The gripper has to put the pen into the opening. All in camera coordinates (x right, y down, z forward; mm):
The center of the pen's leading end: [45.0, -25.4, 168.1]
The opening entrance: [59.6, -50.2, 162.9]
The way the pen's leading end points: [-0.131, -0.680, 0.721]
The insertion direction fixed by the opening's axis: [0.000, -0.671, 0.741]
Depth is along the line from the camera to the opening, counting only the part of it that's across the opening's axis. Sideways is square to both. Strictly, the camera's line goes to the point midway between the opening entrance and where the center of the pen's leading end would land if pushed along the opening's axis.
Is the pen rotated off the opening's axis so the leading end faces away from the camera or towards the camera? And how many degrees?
towards, 5°
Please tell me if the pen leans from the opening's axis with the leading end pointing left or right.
left
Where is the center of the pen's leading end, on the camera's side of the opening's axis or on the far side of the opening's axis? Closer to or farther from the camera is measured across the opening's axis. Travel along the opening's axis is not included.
far side
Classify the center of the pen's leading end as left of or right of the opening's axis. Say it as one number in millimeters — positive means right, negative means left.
-24.1
